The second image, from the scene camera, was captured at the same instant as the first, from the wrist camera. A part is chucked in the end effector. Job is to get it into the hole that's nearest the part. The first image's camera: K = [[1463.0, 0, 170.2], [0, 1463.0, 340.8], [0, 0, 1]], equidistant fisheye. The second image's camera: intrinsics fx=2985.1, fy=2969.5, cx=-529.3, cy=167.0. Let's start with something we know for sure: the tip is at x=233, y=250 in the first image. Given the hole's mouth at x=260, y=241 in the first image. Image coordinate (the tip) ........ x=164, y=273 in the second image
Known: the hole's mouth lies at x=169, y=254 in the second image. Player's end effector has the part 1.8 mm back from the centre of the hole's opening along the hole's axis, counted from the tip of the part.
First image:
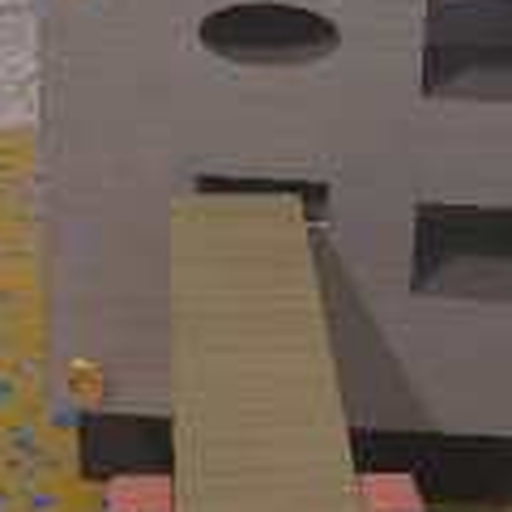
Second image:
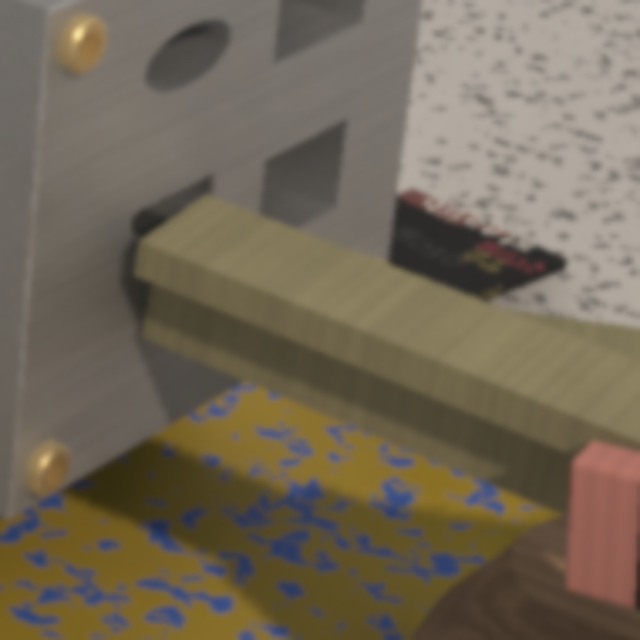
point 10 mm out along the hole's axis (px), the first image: x=257, y=272

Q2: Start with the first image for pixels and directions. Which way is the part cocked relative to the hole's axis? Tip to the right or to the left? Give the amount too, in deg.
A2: left, 6 degrees
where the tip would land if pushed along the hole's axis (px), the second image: x=152, y=268

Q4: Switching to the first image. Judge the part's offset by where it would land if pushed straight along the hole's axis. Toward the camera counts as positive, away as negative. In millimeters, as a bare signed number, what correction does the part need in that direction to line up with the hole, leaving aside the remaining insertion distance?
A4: 1.0

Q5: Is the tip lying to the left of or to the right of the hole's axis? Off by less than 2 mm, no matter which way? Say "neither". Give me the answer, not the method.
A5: left

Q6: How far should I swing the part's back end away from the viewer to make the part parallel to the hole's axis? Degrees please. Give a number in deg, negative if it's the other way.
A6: -3

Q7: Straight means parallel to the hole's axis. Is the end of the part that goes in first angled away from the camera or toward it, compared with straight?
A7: toward
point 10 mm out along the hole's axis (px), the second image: x=237, y=281
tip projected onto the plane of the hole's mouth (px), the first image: x=234, y=245
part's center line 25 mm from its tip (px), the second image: x=351, y=349
